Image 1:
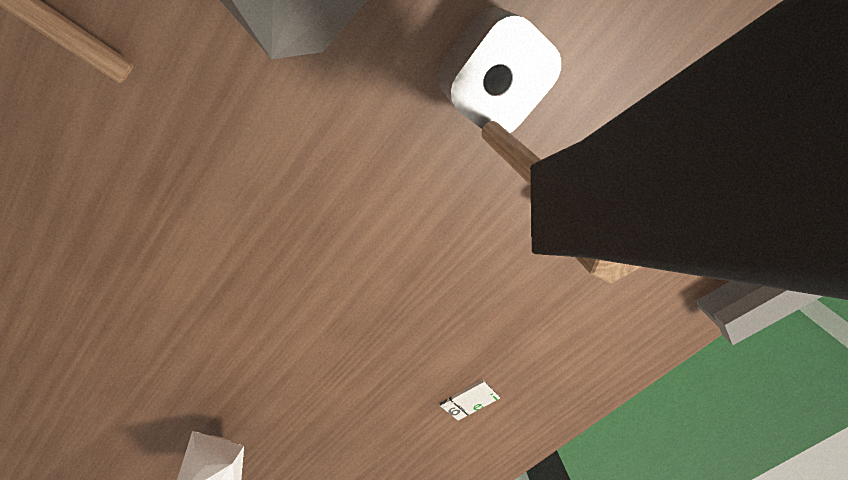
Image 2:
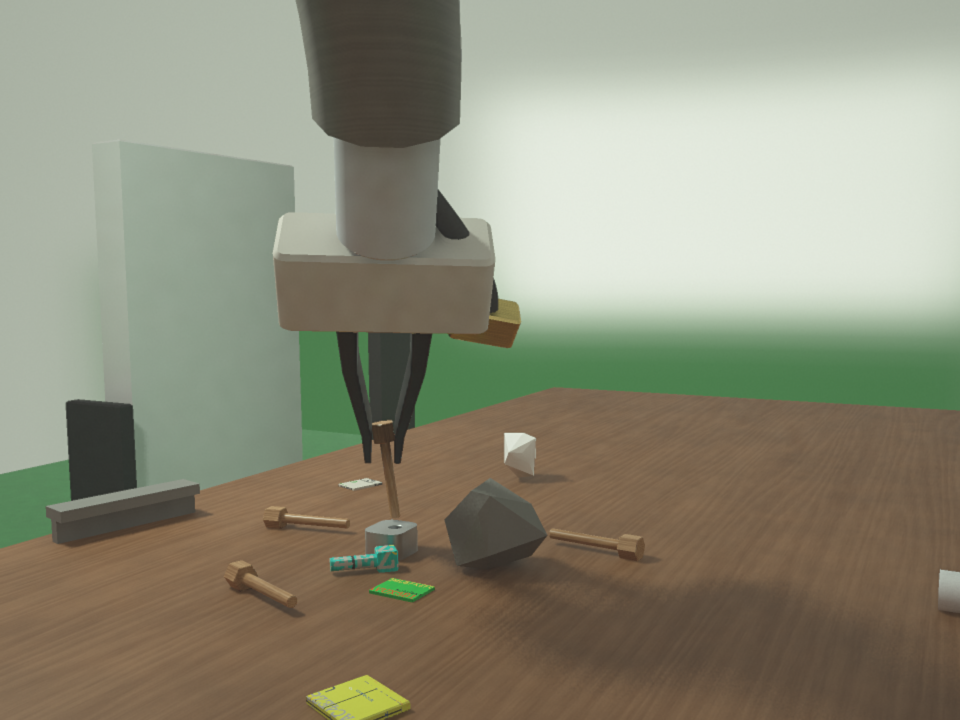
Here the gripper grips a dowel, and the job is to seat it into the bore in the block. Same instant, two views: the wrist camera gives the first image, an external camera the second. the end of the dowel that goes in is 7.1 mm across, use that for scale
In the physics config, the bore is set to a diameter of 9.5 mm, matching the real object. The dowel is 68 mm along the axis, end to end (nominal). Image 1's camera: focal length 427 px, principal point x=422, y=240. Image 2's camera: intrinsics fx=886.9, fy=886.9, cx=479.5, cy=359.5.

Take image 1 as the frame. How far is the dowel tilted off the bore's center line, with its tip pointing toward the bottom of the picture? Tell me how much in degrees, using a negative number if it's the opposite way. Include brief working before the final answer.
Tip at x=490, y=130
20 mm back along its center line: x=519, y=157
If it were straight, that would be at x=512, y=155
The difference has a component of 2.2 px toward the bottom of the picture
At about 3.13 px/mm, that's 2.2 / 3.13 = 0.7 mm
Its back end leans asin(0.7 / 20) = 2° that way, so its tip points toward the top of the picture
Answer: -2

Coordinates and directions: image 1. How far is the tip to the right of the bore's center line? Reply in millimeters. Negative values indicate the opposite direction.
-1.9

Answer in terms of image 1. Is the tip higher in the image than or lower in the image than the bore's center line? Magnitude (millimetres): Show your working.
Tip at x=490, y=130, bore at x=498, y=80
Gap along the axis ≈ 2.4 mm
Pushed straight in, it lands at x=488, y=127
Its miss has a component of 47.1 px toward the bottom of the picture
Scale that way ≈ 3.05 px/mm
Offset = 47.1 / 3.05 = 15.4 mm
Answer: Lower, 15.4 mm

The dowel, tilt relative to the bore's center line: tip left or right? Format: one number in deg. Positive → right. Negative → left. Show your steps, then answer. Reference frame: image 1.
Tip at x=490, y=130
20 mm back along its center line: x=519, y=157
If it were straight, that would be at x=512, y=155
The difference has a component of 7.5 px right
At about 3.19 px/mm, that's 7.5 / 3.19 = 2.4 mm
Its back end leans asin(2.4 / 20) = 7° that way, so its tip points left
Answer: -7

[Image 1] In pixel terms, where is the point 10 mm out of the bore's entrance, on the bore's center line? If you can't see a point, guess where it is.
x=509, y=90

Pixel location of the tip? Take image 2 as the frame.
x=395, y=517

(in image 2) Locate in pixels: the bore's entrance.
x=395, y=526

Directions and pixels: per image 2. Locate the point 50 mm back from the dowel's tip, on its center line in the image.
x=385, y=447

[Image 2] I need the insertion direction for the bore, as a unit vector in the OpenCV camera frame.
[0.01, 1.00, 0.10]

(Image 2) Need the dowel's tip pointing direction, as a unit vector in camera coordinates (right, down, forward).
[0.13, 0.99, 0.09]

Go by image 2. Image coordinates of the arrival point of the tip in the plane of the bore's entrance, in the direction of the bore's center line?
x=395, y=520
